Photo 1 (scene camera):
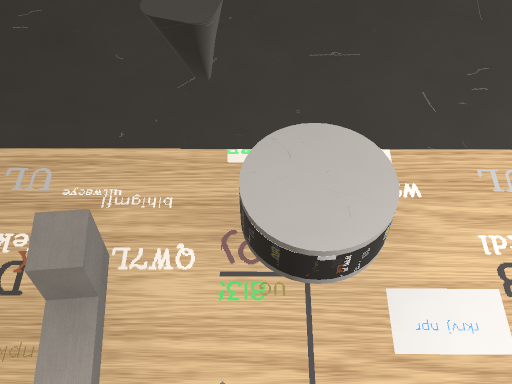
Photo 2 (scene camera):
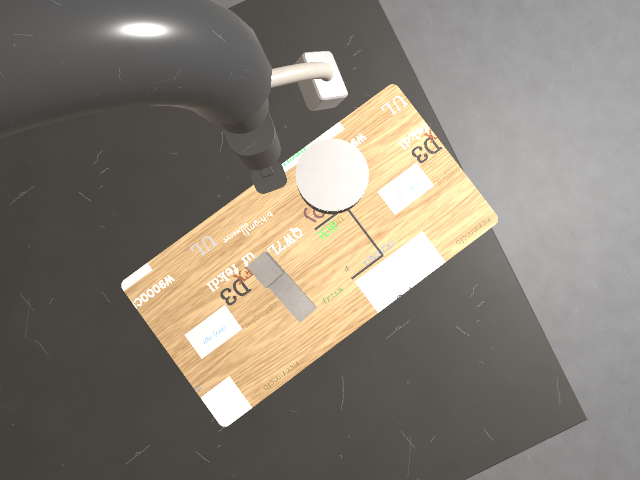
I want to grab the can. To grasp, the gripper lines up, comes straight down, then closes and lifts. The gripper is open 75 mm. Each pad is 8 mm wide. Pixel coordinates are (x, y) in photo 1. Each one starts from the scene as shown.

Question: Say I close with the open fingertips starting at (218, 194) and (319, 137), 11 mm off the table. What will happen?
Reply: It slips out as the fingers close.

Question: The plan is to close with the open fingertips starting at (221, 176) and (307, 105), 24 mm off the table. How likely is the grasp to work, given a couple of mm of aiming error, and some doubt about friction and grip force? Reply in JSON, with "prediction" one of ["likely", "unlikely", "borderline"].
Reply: {"prediction": "unlikely"}

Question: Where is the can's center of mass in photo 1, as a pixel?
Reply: (316, 200)
